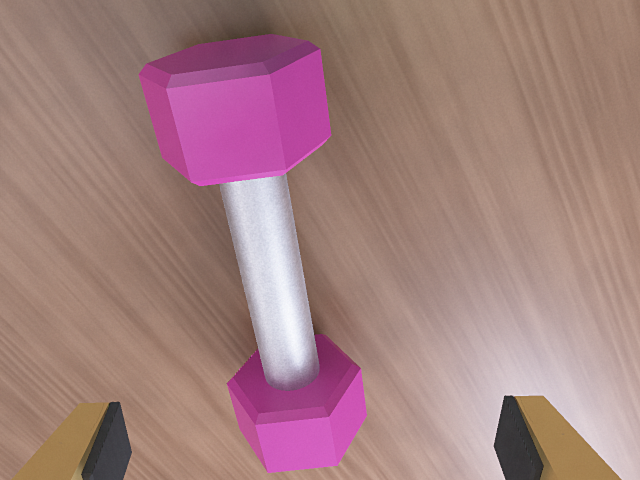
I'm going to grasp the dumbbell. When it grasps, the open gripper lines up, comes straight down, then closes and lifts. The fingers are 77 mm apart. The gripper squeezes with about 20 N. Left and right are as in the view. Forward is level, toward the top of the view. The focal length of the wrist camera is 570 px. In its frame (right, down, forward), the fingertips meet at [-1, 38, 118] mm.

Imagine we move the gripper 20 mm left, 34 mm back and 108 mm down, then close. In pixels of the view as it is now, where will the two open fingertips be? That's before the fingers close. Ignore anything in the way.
[165, 278] and [358, 276]

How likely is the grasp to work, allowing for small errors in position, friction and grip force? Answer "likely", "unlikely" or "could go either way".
could go either way

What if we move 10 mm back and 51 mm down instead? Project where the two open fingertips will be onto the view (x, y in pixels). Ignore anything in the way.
[180, 316] and [442, 313]

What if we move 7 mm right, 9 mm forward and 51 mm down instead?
[197, 261] and [473, 258]

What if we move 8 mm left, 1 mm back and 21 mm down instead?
[116, 361] and [437, 356]
